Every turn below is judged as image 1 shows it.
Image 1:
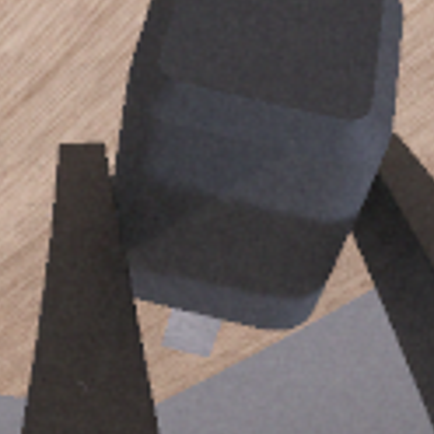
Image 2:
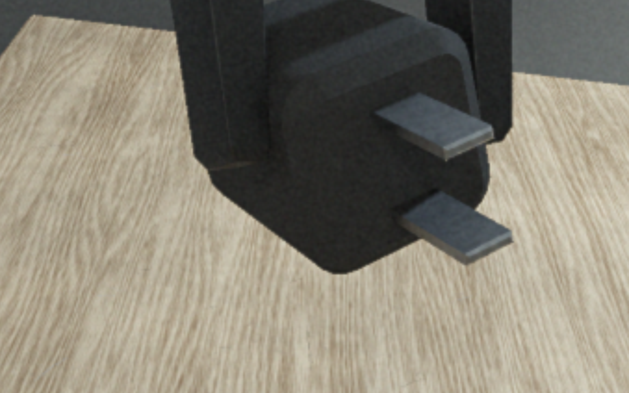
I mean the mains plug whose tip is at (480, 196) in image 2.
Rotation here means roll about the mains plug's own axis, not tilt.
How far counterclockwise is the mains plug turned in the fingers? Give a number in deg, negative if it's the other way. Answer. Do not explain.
-19

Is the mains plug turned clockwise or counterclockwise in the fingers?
Clockwise
